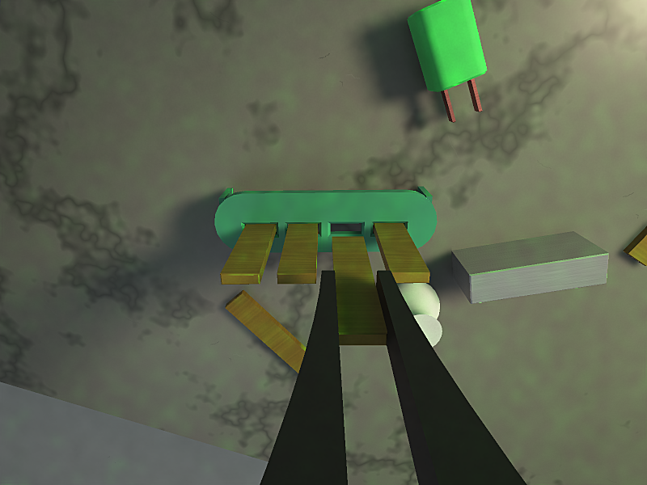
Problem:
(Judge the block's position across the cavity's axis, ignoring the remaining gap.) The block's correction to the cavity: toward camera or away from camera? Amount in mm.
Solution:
Toward camera, 0.8 mm.
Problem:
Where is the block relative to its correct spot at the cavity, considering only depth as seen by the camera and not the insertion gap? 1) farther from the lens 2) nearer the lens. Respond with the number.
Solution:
1
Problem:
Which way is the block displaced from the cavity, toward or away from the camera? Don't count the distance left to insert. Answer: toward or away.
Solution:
away
